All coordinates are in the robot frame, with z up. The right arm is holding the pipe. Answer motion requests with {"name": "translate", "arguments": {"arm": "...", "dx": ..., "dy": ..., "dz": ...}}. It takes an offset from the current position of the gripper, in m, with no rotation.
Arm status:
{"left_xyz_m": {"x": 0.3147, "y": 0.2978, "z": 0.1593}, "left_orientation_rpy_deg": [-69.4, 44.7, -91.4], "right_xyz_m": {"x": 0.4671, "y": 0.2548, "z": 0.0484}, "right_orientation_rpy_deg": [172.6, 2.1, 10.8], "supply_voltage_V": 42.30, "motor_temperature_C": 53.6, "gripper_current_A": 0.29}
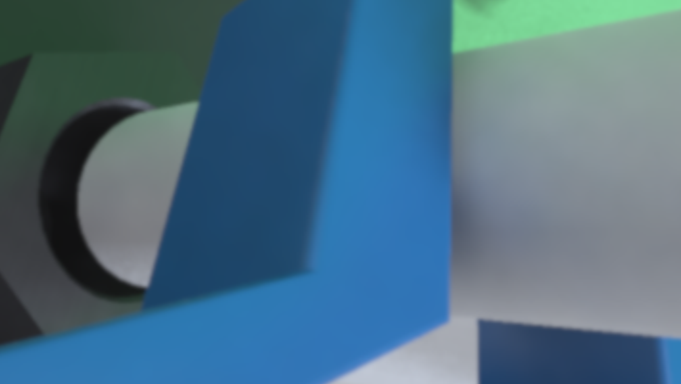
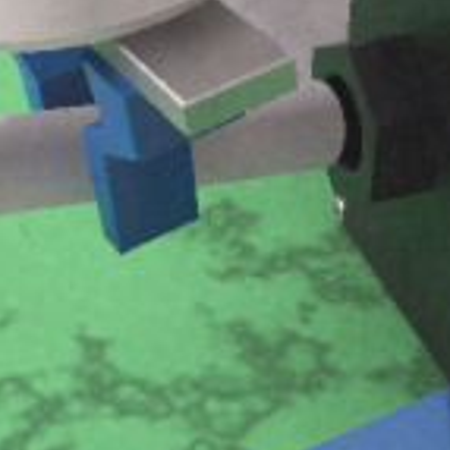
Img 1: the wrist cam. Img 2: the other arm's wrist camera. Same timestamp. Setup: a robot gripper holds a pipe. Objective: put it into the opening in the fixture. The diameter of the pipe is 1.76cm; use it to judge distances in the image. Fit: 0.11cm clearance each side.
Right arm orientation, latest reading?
[172.6, 2.1, 10.8]
